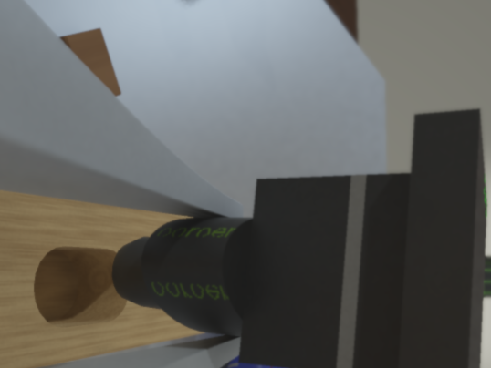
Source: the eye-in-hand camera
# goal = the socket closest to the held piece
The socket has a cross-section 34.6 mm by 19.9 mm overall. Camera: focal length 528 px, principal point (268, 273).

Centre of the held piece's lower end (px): (147, 275)
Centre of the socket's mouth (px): (87, 286)
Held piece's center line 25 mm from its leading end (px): (239, 279)
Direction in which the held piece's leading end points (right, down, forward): [-0.91, -0.04, 0.41]
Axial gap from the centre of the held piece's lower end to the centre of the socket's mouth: 19 mm
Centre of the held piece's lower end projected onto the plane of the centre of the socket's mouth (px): (83, 275)
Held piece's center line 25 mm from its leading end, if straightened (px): (240, 275)
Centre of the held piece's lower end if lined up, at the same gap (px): (150, 286)
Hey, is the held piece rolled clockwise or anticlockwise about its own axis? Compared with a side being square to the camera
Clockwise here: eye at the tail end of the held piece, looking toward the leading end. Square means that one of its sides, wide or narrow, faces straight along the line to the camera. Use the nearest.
Clockwise
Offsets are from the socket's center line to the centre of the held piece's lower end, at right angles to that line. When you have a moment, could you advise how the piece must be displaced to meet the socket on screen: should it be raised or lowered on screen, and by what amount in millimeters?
Lowered, 3 mm
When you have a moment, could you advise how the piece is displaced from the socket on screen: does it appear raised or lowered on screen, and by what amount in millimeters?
Raised, 3 mm
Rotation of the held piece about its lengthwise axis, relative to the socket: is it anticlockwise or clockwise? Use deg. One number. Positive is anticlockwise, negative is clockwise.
-9
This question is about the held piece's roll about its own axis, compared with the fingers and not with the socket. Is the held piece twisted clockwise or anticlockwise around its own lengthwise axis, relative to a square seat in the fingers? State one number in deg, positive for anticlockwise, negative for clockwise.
-9
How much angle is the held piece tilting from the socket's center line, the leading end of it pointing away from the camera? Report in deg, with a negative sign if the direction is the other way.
1
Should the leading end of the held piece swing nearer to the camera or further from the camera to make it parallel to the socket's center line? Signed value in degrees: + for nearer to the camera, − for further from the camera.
1
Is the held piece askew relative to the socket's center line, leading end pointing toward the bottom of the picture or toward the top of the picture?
Up
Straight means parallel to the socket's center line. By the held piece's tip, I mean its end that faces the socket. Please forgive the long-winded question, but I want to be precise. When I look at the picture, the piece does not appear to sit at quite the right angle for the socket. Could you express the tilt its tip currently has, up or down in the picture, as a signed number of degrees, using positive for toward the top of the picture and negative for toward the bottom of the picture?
+2°
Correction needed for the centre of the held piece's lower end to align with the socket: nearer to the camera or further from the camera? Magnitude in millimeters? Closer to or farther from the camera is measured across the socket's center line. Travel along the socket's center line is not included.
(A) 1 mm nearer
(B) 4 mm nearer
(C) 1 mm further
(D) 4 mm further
C
